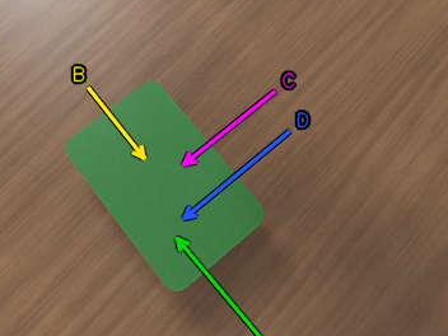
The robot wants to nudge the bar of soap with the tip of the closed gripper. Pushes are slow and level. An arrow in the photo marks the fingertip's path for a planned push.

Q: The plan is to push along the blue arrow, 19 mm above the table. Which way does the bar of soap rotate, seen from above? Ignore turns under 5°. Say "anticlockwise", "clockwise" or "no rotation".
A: clockwise
